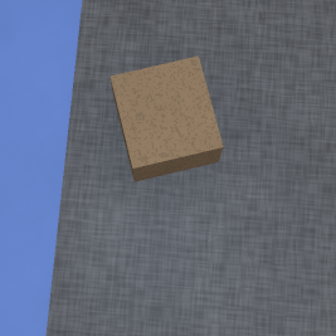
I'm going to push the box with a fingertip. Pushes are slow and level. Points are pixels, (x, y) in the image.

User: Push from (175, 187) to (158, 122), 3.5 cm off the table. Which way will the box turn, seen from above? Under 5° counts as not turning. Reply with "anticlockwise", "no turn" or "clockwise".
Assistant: clockwise
